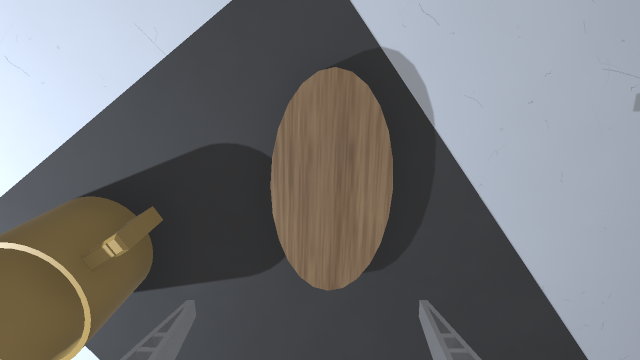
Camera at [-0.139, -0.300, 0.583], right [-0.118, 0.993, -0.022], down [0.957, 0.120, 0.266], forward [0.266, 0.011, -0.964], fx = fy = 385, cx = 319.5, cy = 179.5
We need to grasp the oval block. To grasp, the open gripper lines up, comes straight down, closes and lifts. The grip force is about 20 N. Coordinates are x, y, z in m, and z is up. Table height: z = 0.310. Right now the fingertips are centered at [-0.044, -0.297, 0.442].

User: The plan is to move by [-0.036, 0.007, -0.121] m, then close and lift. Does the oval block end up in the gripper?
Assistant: Yes.
